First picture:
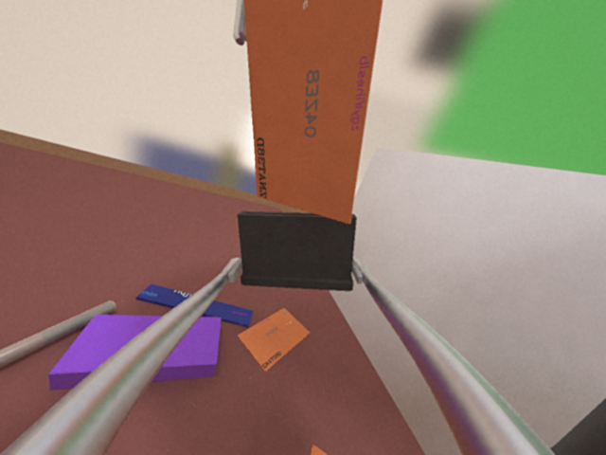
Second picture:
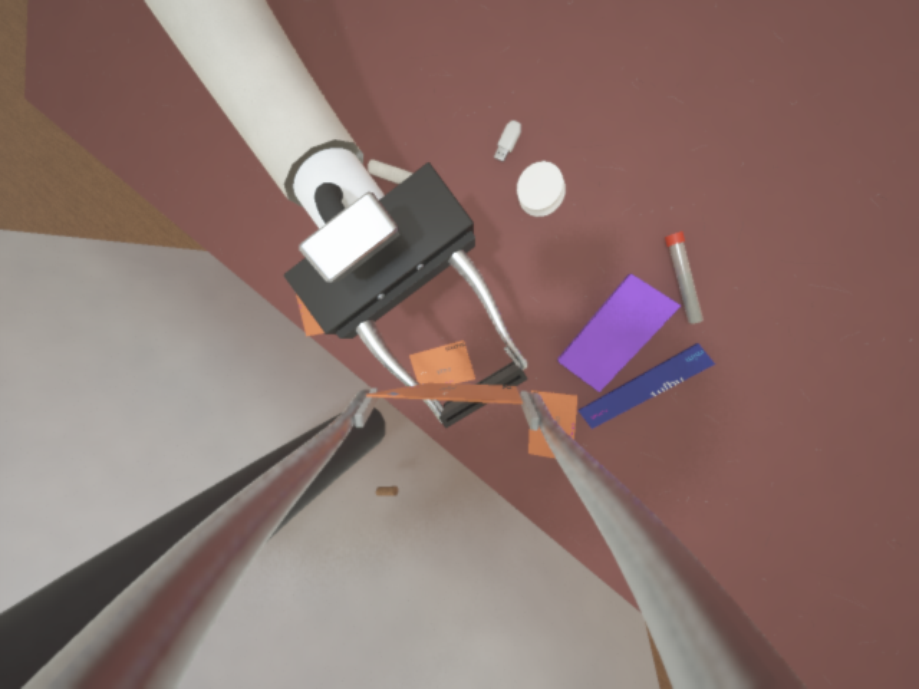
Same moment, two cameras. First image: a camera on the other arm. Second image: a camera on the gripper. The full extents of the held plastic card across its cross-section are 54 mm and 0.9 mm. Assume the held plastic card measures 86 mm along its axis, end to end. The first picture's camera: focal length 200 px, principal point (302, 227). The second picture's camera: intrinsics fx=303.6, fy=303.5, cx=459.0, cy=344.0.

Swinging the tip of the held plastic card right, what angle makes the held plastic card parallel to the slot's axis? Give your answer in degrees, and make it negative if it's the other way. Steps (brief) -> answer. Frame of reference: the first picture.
Tip at (296, 208)
50 mm back along its center line: (299, 75)
If it were straight, that would be at (296, 81)
The difference has a component of 2.8 px right
At about 2.69 px/mm, that's 2.8 / 2.69 = 1.0 mm
Its tail end leans asin(1.0 / 50) = 1° that way, so its tip points left
Answer: 1
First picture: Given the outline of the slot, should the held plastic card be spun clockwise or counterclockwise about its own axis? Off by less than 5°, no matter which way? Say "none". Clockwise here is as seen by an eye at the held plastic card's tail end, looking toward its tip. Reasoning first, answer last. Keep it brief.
Across its tip, its midline runs from (259, 197) to (346, 223)
Matched to the slot, that would run from (242, 204) to (352, 211)
So it's rolled about 33° clockwise
Answer: counterclockwise
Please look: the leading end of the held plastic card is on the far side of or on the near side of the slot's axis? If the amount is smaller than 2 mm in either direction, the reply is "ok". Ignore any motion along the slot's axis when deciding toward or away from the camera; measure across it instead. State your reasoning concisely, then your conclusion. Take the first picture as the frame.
Tip at (296, 208), slot at (296, 214)
Gap along the axis ≈ 5.9 mm
Pushed straight in, it lands at (296, 220)
Its miss has a component of 6.1 px to the near side
Scale that way ≈ 0.51 px/mm
Offset = 6.1 / 0.51 = 12.0 mm
Answer: near side
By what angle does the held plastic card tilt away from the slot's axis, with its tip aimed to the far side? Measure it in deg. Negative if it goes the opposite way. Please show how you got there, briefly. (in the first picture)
If it were straight, the held plastic card would be seen about 78° from end-on
It's seen about 70° from end-on
Its tail end leans 78 - 70 = 8° to the near side, so its tip points to the far side
Answer: 8
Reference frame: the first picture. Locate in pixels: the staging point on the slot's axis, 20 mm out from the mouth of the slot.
(296, 175)
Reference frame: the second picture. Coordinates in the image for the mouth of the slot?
(483, 398)
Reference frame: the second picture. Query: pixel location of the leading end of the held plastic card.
(471, 385)
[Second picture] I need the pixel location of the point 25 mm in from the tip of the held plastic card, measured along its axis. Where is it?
(465, 387)
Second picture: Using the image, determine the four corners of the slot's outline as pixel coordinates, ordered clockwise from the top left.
(445, 419), (519, 374), (521, 377), (447, 421)
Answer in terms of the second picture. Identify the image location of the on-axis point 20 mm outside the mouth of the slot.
(483, 405)
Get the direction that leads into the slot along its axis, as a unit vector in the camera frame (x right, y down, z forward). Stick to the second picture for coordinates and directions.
[0.06, -0.01, 1.00]
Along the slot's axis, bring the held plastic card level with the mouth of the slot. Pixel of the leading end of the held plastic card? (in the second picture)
(471, 383)
